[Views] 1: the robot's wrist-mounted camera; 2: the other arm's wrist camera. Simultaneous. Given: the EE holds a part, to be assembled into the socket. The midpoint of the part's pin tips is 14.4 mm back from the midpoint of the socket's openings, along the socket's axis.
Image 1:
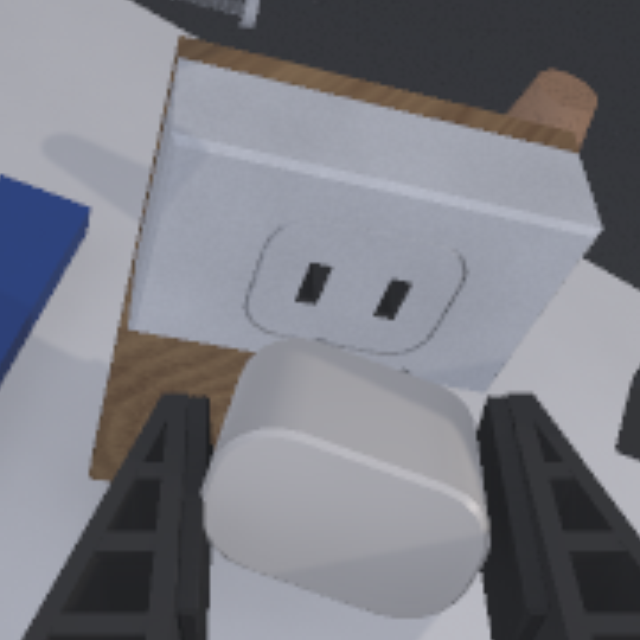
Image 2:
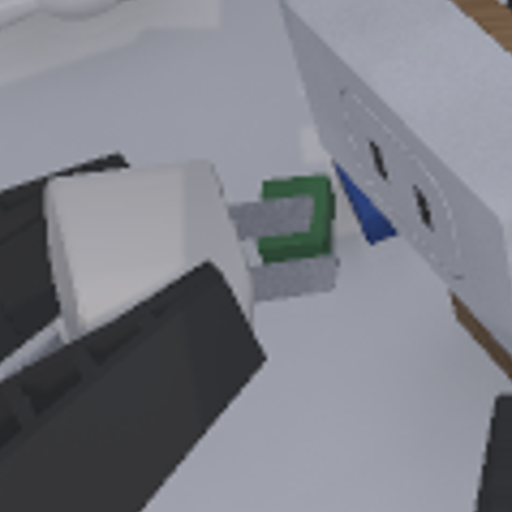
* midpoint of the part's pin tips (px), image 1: (356, 371)
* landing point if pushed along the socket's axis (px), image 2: (403, 192)
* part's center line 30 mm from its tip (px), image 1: (346, 484)
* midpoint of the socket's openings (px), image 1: (353, 292)
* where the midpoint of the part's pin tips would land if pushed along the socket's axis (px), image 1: (351, 300)
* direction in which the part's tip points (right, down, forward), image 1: [0.13, -0.49, 0.86]

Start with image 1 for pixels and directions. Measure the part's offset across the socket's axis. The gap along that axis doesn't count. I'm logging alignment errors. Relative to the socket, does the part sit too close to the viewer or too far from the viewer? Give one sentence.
It sits too far from the viewer.

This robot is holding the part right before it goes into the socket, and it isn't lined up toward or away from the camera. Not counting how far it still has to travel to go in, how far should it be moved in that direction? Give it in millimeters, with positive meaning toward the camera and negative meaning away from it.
+1.7 mm
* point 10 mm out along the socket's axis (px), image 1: (357, 340)
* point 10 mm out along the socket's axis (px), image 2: (345, 218)
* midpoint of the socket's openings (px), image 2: (400, 184)
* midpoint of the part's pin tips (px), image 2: (323, 242)

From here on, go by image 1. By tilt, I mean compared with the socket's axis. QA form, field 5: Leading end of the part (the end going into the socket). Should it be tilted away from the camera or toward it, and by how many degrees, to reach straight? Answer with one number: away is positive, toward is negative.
-24°

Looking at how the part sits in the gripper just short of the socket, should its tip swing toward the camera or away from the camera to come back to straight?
Its tip should swing 24° toward the camera.

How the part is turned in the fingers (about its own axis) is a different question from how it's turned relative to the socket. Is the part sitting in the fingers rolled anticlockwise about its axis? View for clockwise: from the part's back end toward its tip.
no

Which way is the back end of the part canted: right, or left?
It's canted left.

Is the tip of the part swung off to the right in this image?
Yes.
